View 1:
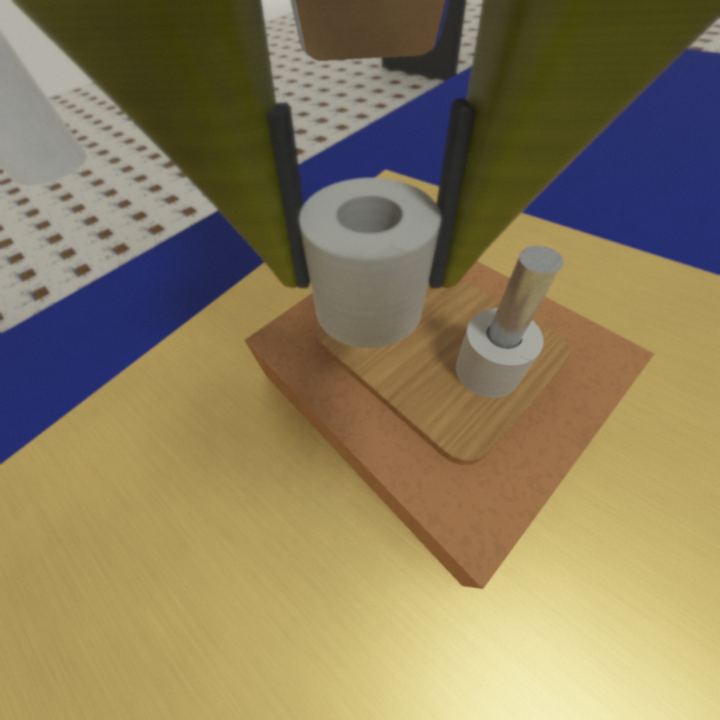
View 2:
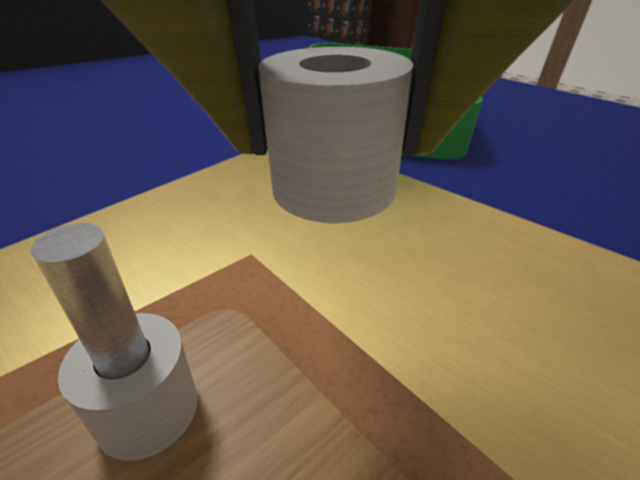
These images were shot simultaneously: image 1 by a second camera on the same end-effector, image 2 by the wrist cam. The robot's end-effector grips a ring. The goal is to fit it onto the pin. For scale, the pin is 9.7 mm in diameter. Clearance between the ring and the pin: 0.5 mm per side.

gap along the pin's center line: 2.7 mm
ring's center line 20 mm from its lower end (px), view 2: (335, 70)
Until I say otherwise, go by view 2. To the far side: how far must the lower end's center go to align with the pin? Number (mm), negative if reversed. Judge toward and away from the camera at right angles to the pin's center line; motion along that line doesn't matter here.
-1.2
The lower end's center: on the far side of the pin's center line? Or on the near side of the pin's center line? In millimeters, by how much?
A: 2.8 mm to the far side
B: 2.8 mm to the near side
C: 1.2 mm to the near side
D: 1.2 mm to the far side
D
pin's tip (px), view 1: (541, 258)
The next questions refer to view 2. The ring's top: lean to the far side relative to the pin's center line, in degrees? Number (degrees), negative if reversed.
0
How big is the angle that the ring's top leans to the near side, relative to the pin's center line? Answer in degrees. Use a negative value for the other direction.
0
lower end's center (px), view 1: (368, 307)
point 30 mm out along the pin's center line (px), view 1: (615, 105)
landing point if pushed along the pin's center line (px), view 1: (369, 315)
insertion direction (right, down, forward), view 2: [-0.04, 0.79, 0.61]
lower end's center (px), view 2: (334, 188)
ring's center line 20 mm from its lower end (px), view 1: (369, 220)
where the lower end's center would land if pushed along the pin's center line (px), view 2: (333, 201)
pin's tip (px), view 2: (68, 241)
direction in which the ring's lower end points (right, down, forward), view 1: [0.03, 0.56, 0.83]
